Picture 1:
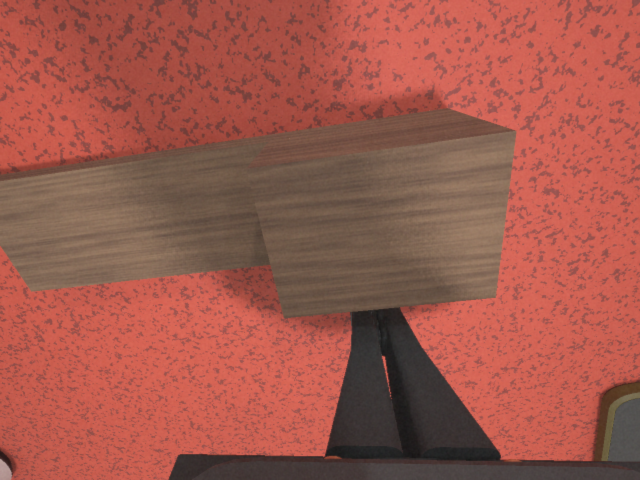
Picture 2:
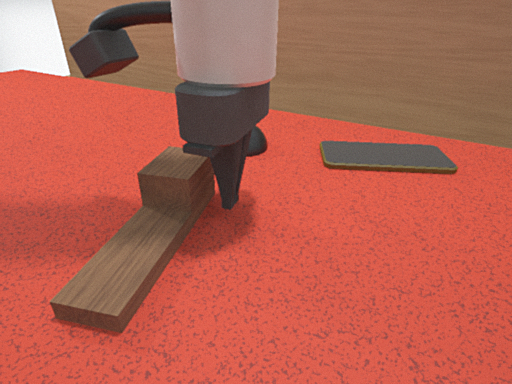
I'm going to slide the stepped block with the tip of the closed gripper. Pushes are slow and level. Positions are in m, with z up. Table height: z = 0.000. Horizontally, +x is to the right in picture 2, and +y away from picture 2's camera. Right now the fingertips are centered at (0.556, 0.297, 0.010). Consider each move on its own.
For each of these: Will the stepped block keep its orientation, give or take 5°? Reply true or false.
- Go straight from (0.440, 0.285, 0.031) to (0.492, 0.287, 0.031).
false
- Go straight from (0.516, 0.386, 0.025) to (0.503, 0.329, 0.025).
true
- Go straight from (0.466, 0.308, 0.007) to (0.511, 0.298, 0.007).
false
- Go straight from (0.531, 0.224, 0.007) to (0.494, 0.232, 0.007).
false
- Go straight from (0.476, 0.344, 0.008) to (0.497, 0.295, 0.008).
false
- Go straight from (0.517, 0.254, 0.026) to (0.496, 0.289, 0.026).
true
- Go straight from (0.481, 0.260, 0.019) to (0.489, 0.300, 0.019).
false
